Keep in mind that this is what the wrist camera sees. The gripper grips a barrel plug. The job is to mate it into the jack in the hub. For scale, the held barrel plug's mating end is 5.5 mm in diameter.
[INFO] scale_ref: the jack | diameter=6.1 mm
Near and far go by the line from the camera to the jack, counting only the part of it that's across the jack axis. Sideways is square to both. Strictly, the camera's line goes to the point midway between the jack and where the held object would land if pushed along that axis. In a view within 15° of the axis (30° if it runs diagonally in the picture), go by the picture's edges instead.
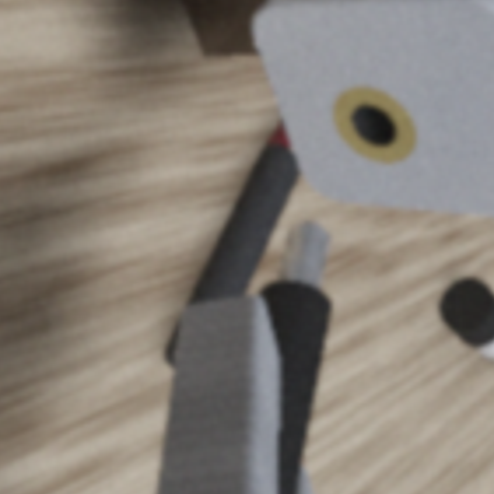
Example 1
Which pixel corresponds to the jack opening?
[374, 125]
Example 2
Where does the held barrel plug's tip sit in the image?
[310, 231]
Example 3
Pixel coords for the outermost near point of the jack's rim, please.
[385, 110]
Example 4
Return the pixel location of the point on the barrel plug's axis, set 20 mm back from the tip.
[281, 365]
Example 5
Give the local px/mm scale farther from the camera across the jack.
6.1
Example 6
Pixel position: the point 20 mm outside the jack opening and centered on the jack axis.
[291, 234]
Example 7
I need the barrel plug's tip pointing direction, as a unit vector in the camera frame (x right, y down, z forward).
[0.20, -0.77, 0.60]
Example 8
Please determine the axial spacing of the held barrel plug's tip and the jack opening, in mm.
4.1 mm
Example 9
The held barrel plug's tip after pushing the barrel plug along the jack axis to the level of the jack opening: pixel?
[325, 211]
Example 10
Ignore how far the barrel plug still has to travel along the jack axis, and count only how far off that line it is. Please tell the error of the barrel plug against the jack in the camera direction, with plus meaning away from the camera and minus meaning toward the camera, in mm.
+17.7 mm
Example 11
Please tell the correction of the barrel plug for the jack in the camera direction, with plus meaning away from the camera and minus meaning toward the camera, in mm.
-17.7 mm
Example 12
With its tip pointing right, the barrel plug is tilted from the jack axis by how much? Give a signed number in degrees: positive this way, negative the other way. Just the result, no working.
-19
